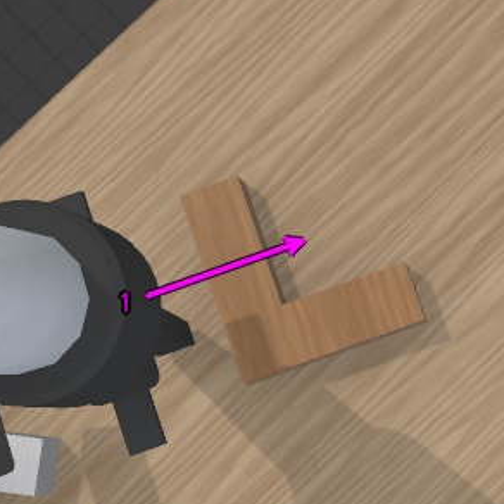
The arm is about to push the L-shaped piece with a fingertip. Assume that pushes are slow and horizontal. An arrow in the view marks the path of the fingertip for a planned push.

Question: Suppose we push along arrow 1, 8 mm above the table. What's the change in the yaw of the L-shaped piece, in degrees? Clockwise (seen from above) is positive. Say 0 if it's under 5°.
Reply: 33
